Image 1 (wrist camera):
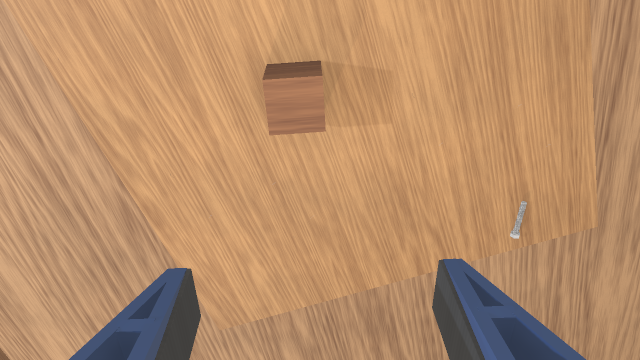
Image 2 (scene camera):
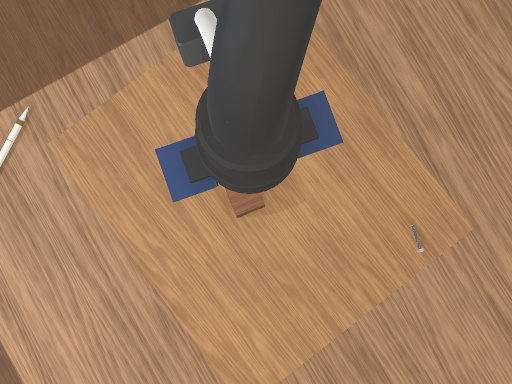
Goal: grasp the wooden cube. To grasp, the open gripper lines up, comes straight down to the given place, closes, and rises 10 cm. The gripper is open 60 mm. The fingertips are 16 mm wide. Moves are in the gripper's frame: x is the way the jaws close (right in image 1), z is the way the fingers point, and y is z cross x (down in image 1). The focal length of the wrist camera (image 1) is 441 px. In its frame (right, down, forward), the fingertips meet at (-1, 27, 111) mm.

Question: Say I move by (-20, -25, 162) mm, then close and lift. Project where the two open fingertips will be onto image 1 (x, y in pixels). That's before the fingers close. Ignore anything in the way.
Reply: (216, 46) and (327, 43)

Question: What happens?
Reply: The fingers miss it, and close on air.

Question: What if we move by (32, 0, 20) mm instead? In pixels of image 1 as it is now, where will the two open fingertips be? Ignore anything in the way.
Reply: (321, 239) and (526, 233)

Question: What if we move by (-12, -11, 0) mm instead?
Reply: (139, 260) and (389, 251)
